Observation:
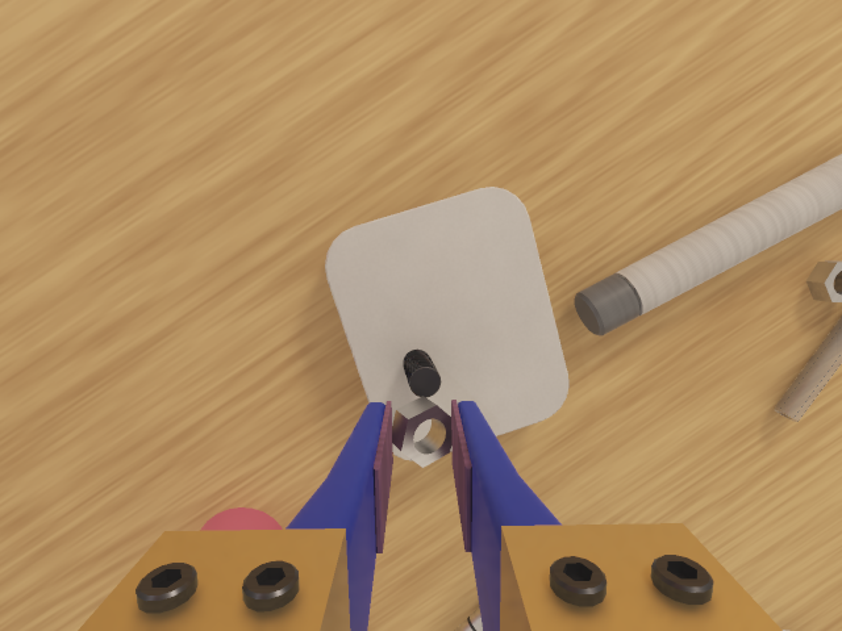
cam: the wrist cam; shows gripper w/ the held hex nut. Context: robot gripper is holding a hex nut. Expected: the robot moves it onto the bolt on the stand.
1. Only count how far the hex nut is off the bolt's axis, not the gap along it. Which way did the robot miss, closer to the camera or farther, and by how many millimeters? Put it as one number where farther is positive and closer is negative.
+8.4 mm
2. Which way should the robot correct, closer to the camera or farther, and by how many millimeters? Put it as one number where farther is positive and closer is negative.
-8.4 mm
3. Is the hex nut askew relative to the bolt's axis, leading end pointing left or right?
Left
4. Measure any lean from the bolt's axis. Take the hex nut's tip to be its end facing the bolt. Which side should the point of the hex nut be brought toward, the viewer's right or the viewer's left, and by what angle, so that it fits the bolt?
The viewer's right, 19°
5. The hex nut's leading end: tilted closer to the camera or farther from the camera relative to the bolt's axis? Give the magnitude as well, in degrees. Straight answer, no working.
8° closer
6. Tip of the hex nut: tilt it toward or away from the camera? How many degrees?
Away, 8°
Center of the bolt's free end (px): [425, 382]
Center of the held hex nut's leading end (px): [416, 425]
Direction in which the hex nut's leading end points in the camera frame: [-0.46, -0.17, 0.87]
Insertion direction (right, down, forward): [-0.12, -0.17, 0.98]
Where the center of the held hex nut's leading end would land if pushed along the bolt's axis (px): [415, 421]
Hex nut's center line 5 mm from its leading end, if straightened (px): [418, 434]
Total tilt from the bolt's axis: 21°
